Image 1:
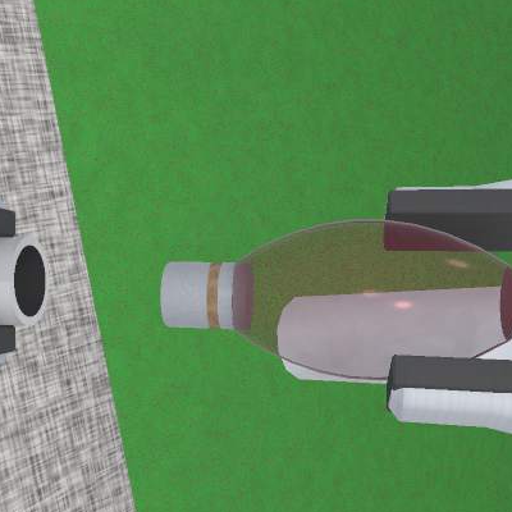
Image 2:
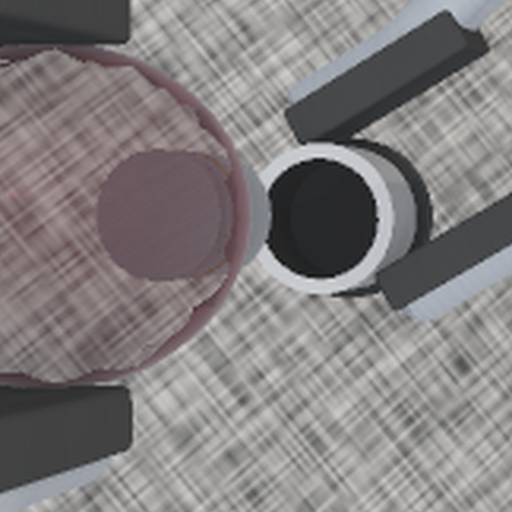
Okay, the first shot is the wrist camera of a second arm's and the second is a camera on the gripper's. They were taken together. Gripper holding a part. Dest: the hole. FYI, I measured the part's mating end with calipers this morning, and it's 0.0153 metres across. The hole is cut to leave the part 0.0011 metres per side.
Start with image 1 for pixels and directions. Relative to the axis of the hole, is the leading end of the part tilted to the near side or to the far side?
near side
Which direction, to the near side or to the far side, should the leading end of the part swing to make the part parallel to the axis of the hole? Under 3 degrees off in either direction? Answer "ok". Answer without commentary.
ok
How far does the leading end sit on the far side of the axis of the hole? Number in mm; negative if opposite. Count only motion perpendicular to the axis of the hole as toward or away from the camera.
4.0
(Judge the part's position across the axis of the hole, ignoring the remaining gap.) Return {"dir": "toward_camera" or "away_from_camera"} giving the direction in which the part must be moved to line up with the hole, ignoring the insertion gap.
{"dir": "toward_camera"}
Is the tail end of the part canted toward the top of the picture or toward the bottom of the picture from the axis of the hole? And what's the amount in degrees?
down, 1 degree
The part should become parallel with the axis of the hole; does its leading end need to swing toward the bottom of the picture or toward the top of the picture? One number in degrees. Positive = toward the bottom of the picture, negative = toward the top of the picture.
1
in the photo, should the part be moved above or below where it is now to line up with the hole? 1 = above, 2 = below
1
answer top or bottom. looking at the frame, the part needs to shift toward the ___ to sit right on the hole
top
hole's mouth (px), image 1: [30, 281]
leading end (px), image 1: [167, 294]
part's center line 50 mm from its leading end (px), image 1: [394, 300]
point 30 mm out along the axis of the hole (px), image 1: [149, 280]
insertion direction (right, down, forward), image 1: [-0.96, 0.00, 0.29]
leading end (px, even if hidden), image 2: [215, 214]
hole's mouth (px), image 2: [319, 218]
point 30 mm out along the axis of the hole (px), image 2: [261, 220]
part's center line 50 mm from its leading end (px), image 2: [39, 215]
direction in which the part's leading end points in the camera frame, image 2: [0.22, 0.01, 0.98]
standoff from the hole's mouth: 33.3 mm
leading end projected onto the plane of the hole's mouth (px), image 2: [285, 213]
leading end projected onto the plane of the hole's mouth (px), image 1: [37, 293]
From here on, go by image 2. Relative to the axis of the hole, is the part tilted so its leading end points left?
no
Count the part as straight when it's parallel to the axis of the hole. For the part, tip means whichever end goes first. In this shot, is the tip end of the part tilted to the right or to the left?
It's tilted to the right.
